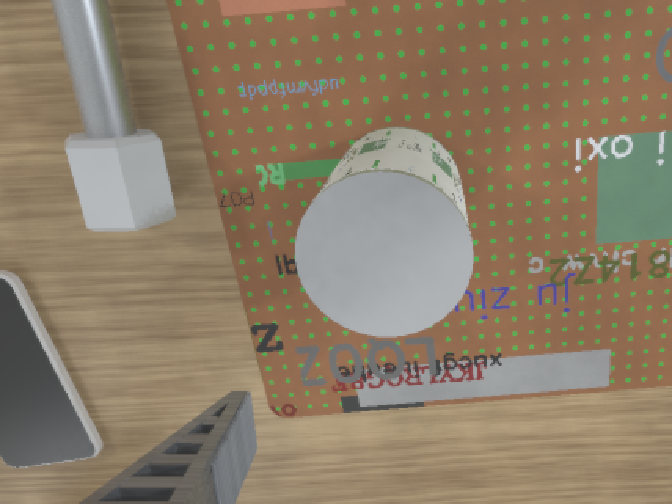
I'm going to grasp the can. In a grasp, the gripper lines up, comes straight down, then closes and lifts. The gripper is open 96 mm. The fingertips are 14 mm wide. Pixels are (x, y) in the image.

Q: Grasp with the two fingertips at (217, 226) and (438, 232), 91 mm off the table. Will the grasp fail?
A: Yes
